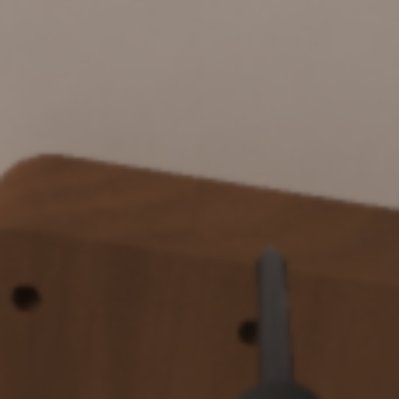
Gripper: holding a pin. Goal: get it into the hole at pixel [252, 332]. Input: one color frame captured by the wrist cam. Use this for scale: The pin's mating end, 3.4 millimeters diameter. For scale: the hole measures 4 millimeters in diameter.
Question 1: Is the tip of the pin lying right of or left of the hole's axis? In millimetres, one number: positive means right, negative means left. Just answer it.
2
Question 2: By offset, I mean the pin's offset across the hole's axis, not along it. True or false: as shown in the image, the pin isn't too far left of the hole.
True
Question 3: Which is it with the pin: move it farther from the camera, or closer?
Move it farther from the camera, 18 mm.
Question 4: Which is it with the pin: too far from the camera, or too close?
Too close to the camera, 18 mm.
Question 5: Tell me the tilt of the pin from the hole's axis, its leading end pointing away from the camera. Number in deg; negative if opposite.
1.1
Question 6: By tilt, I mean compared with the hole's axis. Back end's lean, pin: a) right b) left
a
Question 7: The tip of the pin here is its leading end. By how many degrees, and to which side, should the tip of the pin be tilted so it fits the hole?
1.9° to the right
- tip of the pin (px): (270, 247)
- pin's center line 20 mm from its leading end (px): (273, 325)
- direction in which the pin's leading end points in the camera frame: [-0.03, -0.47, 0.88]
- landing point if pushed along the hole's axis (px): (272, 206)
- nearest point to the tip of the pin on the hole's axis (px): (249, 380)
